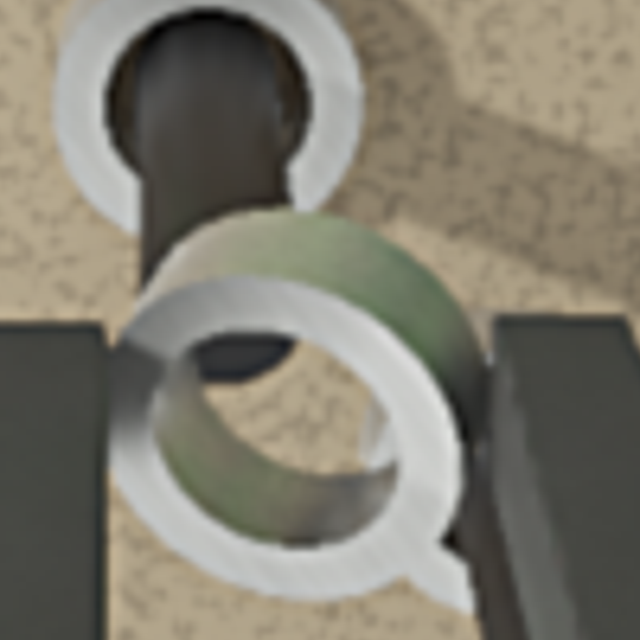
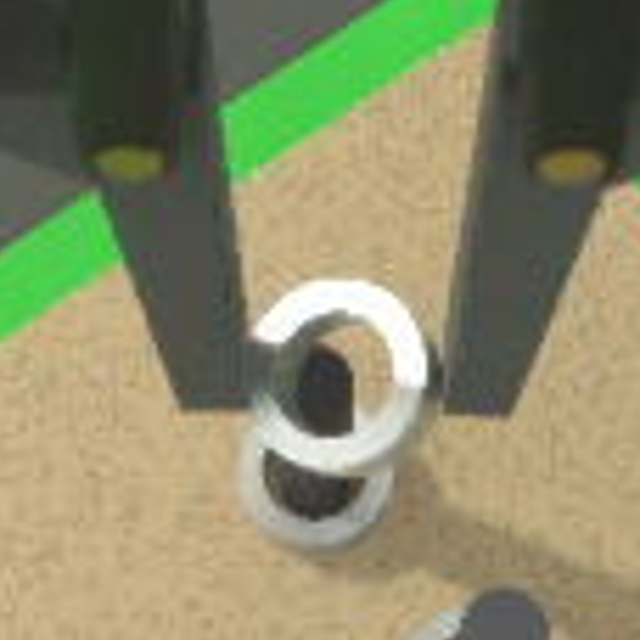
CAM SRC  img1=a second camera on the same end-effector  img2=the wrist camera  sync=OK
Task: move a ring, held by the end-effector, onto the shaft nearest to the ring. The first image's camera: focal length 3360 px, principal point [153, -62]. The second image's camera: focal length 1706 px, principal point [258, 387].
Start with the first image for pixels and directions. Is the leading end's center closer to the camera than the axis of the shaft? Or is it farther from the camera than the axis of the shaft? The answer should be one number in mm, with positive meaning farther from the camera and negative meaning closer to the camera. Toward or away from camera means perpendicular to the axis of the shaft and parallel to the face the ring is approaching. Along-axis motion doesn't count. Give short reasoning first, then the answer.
The first image: leading end at [314, 367], shaft at [223, 310]
The second image: leading end at [355, 386], shaft at [311, 382]
Let g be the gap along the axis, d the offset away from the first image's camera, and s the offset to the right in the first image
s ≈ 4.5 mm
In the first image it looks 3.4 mm out along the axis: 0.4 g + 0.92 d - 0.03 s = 3.4
In the second image it looks -0.7 mm out along the axis: 0.34 g - 0.94 d + 0.04 s = -0.7
Solving: g = 3.6 mm, d = 2.3 mm
So: +2.3
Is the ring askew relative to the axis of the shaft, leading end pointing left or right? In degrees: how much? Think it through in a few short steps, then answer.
Leading end at [314, 367]
10 mm back along its center line: [258, 470]
If it were straight, that would be at [325, 449]
The difference has a component of 68.6 px left
At about 19.65 px/mm, that's 68.6 / 19.65 = 3.5 mm
Its tail end leans asin(3.5 / 10) = 20° that way, so its leading end points right
So: Right, 20°
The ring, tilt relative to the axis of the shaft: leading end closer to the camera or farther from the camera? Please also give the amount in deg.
Closer, 7°
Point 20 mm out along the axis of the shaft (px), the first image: [236, 475]
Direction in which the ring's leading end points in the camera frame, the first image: [0.32, -0.42, 0.85]
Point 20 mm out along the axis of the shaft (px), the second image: [308, 312]
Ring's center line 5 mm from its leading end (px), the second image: [339, 378]
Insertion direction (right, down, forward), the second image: [0.04, 0.34, 0.94]
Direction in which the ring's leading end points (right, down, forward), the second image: [0.38, 0.18, 0.91]
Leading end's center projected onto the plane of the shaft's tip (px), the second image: [355, 398]
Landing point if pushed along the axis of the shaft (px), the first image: [310, 339]
